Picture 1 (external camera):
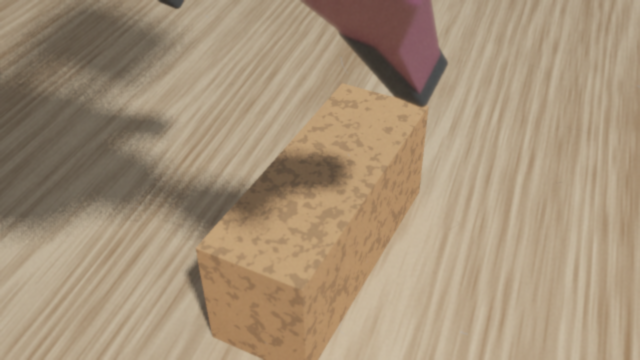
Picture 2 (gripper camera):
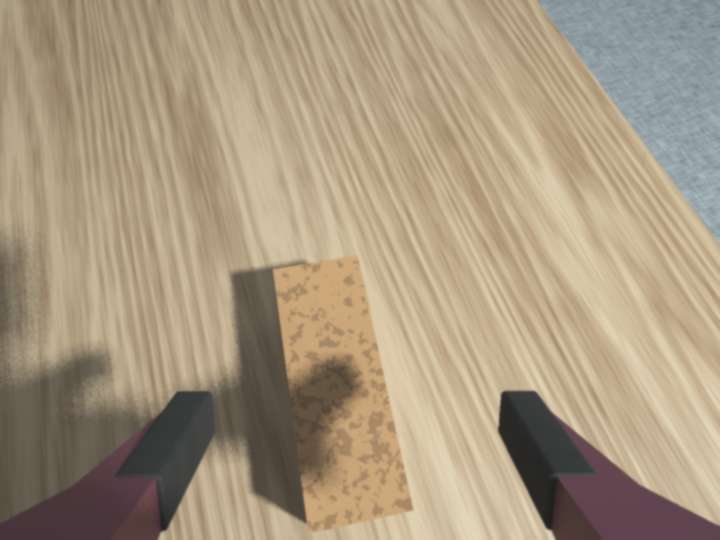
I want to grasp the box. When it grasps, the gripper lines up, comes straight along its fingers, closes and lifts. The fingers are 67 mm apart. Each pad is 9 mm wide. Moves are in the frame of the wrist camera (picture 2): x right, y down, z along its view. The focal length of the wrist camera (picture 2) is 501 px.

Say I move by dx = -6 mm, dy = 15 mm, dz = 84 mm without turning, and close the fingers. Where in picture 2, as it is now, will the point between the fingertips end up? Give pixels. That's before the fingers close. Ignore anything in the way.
(342, 389)

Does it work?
Yes.
